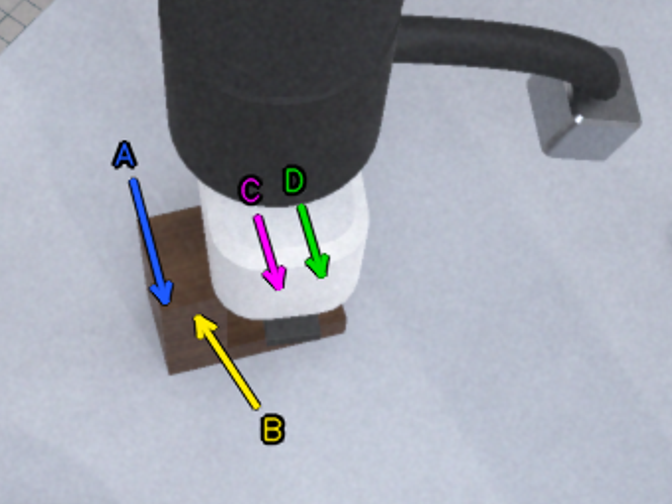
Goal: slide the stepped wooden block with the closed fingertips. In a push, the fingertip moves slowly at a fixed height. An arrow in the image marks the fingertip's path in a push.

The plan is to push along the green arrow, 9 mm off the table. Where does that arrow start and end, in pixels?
From (301, 207) to (321, 274)

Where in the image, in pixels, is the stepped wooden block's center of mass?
(212, 295)

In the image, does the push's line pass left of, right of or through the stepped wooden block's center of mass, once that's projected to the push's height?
Right of it

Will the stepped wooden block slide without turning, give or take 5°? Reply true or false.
false
